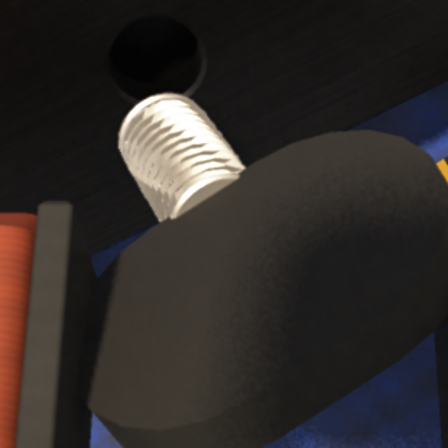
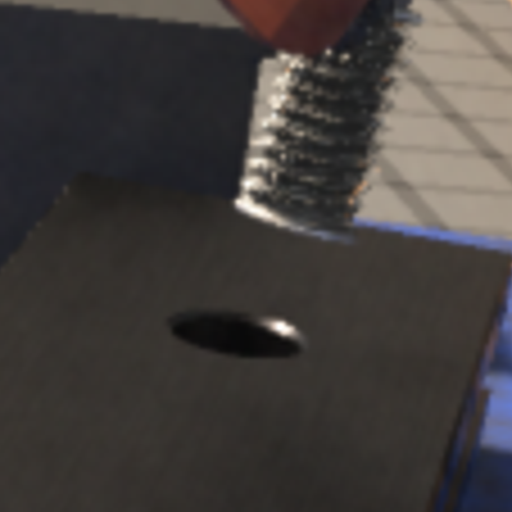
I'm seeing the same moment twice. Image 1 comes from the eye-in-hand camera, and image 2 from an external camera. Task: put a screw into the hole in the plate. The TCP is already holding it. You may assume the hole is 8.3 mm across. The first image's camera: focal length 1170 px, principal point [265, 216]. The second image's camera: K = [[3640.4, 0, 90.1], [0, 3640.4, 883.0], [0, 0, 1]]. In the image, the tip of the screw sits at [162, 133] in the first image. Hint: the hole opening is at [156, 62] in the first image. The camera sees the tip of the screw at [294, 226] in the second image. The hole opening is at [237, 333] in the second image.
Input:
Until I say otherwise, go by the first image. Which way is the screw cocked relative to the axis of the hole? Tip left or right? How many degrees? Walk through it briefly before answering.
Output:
Tip at [162, 133]
30 mm back along its center line: [302, 344]
If it were straight, that would be at [200, 354]
The difference has a component of 103.4 px right
At about 15.64 px/mm, that's 103.4 / 15.64 = 6.6 mm
Its rear end leans asin(6.6 / 30) = 13° that way, so its tip points left
Final answer: Left, 13°
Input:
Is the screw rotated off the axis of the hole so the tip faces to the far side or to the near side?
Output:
Near side
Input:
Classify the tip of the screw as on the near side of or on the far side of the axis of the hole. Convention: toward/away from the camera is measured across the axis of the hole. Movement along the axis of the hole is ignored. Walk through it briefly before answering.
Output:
The first image: tip at [162, 133], hole at [156, 62]
The second image: tip at [294, 226], hole at [237, 333]
Let g be the gap along the axis, d the offset away from the first image's camera, and s the offset to the right in the first image
s ≈ -0.5 mm
In the first image it looks 5.9 mm out along the axis: 0.42 g + 0.91 d + 0.01 s = 5.9
In the second image it looks 7.0 mm out along the axis: 0.95 g - 0.13 d + 0.27 s = 7.0
Solving: g = 7.9 mm, d = 2.8 mm
Final answer: Far side
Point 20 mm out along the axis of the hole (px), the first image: [176, 173]
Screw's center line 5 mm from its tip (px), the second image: [318, 147]
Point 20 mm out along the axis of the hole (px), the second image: [287, 18]
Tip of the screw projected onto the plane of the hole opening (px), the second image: [274, 348]
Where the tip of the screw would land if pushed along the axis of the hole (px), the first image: [155, 92]
